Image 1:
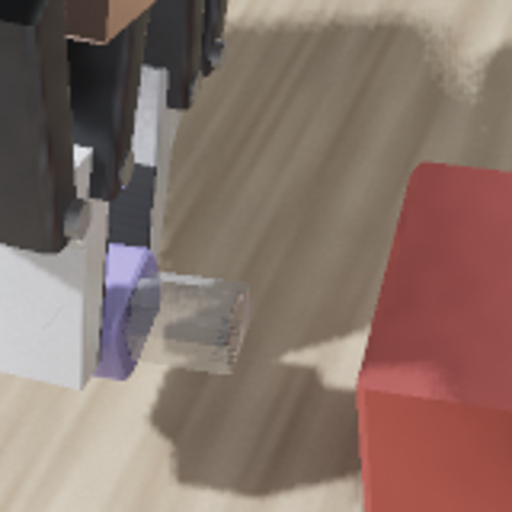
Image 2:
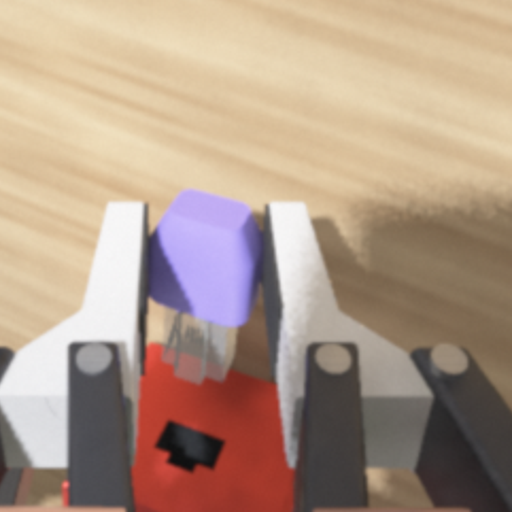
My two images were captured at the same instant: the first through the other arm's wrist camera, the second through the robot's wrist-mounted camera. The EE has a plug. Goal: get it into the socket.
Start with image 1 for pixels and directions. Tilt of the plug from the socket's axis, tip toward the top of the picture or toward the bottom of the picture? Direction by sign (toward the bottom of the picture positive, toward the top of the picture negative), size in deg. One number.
0.0
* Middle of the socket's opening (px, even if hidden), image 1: x=385, y=350
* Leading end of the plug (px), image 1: x=240, y=329
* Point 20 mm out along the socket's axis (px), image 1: x=247, y=330
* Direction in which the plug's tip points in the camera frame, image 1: [0.98, 0.14, -0.14]
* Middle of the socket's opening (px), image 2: x=190, y=444
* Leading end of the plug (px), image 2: x=197, y=359
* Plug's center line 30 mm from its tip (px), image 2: x=209, y=223
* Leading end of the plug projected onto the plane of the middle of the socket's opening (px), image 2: x=191, y=443
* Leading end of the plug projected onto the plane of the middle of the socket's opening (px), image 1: x=385, y=350
